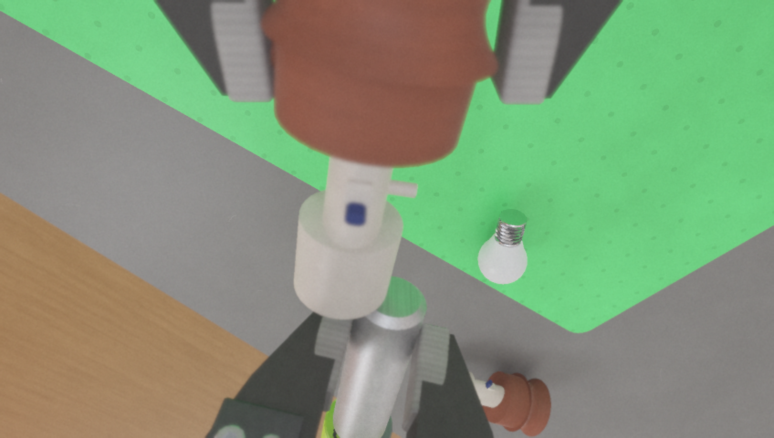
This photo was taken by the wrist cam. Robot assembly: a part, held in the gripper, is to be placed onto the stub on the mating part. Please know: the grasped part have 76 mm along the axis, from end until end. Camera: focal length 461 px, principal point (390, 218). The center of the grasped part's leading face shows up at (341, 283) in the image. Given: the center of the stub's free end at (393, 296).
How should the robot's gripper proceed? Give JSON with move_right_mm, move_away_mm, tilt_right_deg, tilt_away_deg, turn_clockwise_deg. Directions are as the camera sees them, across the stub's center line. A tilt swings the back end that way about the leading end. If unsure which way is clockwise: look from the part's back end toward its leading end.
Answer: {"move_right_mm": 13.5, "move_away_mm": 2.0, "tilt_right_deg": 0, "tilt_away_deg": 0, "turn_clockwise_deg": 0}

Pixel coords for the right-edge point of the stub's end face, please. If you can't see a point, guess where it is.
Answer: (420, 301)

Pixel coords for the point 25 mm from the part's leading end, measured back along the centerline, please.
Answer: (354, 202)

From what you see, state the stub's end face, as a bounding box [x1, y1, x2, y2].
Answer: [366, 276, 420, 317]

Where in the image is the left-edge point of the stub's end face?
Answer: (366, 290)

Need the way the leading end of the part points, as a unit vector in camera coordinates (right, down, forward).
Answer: [-0.18, 0.78, 0.60]

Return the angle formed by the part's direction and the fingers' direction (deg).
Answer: 10

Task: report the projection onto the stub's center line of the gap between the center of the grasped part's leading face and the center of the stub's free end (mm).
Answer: 2.5

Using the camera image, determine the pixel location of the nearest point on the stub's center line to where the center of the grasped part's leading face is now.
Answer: (395, 289)

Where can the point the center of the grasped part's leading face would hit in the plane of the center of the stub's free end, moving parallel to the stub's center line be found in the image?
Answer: (339, 290)

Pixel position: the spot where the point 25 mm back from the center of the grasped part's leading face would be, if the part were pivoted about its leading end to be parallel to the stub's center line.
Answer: (354, 202)
